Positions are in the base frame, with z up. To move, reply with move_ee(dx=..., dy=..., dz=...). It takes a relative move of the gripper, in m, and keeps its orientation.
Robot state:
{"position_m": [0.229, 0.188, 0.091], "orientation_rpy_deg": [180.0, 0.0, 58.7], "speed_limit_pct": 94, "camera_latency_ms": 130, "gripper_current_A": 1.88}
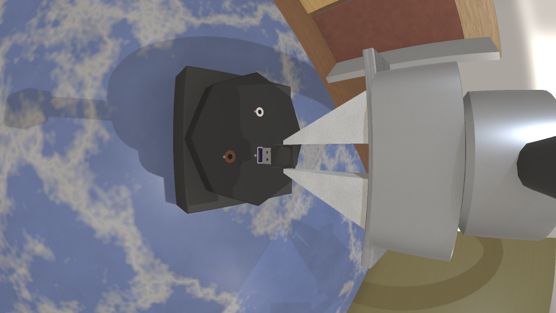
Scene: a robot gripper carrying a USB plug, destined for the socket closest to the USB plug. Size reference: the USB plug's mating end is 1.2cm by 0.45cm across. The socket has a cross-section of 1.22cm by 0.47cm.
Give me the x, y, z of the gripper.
[0.229, 0.188, 0.091]
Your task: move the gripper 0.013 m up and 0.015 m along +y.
move_ee(dx=0.000, dy=0.015, dz=0.013)
